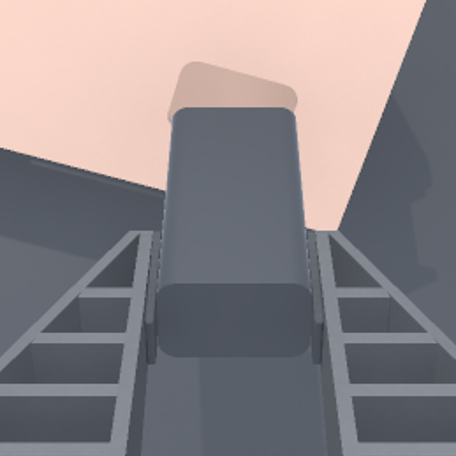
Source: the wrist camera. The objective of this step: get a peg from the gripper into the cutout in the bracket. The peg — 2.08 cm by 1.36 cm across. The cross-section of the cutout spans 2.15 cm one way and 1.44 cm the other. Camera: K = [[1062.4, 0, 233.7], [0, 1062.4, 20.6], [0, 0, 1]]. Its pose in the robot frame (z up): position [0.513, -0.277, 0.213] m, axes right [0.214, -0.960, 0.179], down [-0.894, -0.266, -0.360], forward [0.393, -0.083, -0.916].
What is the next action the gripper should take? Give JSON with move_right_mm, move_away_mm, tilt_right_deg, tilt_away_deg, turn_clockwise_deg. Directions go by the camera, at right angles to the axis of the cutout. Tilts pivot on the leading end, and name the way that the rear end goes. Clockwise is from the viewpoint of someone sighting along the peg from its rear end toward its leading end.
{"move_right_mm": -0.6, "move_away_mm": -0.6, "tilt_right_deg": -2, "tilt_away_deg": -7, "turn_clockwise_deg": 16}
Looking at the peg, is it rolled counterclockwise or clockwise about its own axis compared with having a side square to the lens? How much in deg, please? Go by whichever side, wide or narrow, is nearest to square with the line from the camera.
0°
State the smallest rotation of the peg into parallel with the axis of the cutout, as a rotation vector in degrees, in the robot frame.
[-2, 6, -2]
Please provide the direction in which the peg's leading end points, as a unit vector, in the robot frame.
[0.78, 0.06, -0.62]
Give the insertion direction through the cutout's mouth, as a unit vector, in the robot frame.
[0.71, 0.00, -0.71]
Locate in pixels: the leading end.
(234, 140)
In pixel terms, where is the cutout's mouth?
(232, 108)
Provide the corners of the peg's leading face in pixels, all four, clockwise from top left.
(171, 107), (296, 107), (294, 173), (173, 173)
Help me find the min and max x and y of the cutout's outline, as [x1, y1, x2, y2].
[163, 57, 302, 157]
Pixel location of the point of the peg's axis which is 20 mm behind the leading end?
(234, 217)
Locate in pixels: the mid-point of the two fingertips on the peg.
(234, 251)
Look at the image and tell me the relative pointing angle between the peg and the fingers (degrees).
0
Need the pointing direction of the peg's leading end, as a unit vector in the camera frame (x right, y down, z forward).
[0.00, -0.49, 0.87]
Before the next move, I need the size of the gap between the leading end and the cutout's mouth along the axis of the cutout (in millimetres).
10.7
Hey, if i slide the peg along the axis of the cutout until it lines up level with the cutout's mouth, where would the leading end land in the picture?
(235, 111)
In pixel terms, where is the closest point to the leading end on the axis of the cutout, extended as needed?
(230, 137)
